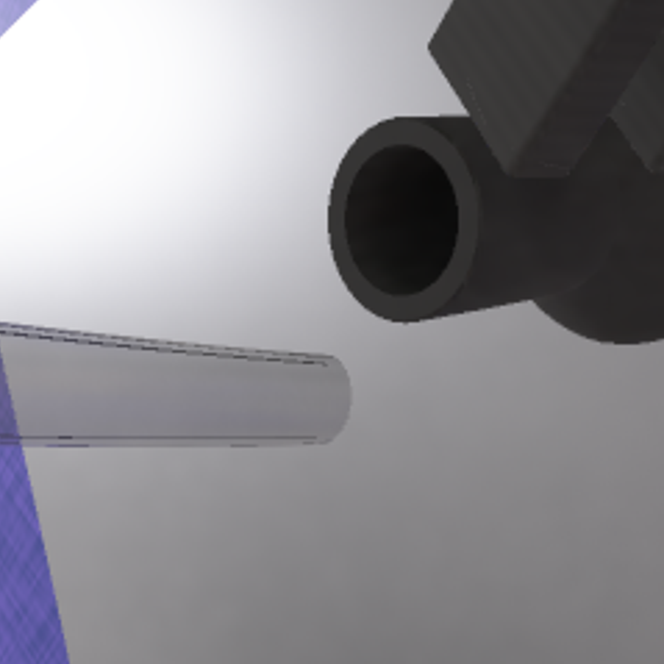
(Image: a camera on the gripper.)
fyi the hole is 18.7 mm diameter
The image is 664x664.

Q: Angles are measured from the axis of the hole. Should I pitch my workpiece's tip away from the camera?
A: Yes.
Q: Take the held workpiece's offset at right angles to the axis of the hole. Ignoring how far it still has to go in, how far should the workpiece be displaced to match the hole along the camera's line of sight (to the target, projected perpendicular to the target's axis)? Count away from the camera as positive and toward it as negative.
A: +9.2 mm
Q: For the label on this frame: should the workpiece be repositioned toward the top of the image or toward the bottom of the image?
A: Top
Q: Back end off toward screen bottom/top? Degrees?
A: Toward screen top, 9°
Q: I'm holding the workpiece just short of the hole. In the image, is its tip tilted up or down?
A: Down
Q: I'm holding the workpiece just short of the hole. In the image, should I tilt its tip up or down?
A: Up
